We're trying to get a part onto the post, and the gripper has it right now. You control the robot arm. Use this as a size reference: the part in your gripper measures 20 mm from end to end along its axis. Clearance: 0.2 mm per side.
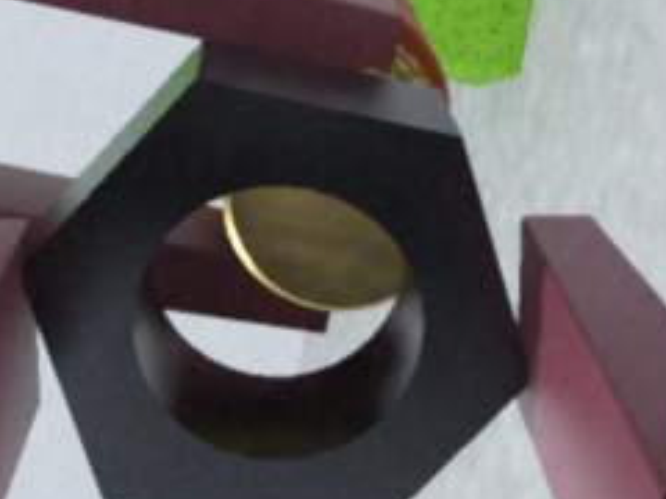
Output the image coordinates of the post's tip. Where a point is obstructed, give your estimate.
(344, 198)
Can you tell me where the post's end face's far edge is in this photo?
(352, 307)
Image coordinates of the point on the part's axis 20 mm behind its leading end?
(278, 325)
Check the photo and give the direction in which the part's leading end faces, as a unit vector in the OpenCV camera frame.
[-0.01, -0.28, 0.96]
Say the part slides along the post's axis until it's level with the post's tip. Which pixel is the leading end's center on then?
(277, 256)
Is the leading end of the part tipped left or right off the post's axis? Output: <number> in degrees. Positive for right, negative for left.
0
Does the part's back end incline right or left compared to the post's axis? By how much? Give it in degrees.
0°
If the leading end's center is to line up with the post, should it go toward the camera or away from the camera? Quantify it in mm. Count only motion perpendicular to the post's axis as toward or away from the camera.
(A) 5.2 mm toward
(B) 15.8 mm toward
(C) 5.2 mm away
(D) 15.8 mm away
A
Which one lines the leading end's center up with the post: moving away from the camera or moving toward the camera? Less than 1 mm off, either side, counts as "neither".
toward
